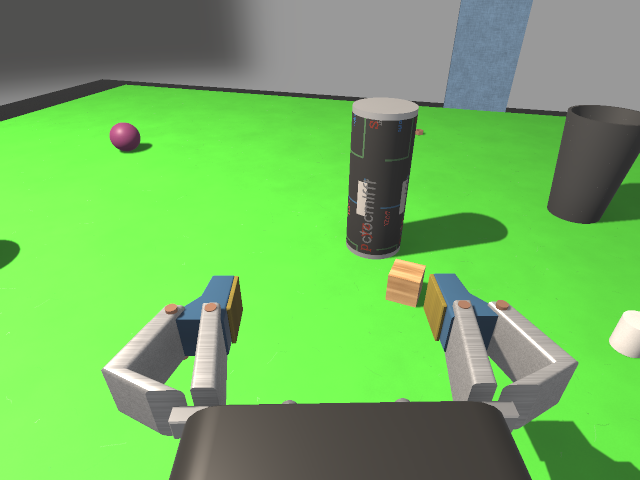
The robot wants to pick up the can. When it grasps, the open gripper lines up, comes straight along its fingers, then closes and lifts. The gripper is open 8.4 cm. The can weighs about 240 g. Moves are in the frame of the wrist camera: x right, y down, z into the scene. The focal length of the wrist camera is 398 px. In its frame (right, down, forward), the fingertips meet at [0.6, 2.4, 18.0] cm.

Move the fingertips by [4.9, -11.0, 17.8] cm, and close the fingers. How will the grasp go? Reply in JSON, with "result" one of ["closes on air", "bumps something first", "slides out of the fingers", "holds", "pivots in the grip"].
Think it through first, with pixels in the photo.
Open fingertips: [335, 144] and [428, 143]
Their height above the table: 9.5 cm
Way in: clear.
The fingers overlap it by 4.5 cm from their tips.
Width at the pads: 5.2 cm
Once gripped, the pads press on it head-on.
Weight: about 240 g
Center of mass: [378, 181]
The pads can hold that.
Answer: {"result": "holds"}
